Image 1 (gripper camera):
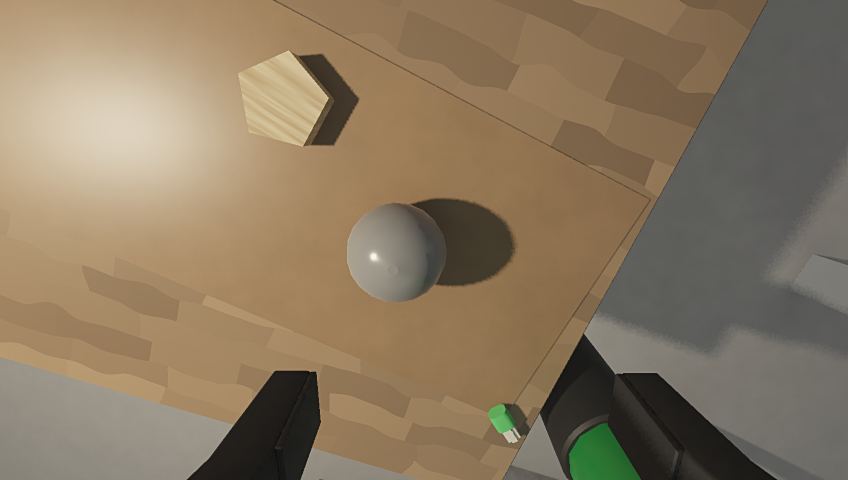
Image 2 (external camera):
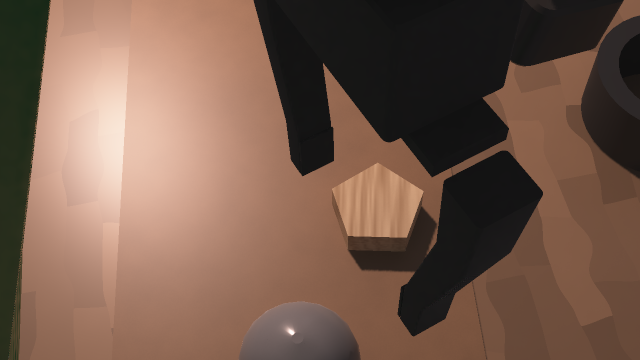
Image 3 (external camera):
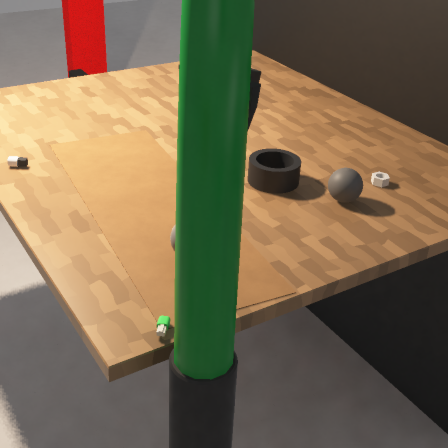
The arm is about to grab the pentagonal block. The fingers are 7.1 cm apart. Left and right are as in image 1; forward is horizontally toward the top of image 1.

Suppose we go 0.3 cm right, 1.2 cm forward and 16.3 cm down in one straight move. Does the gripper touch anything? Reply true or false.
true
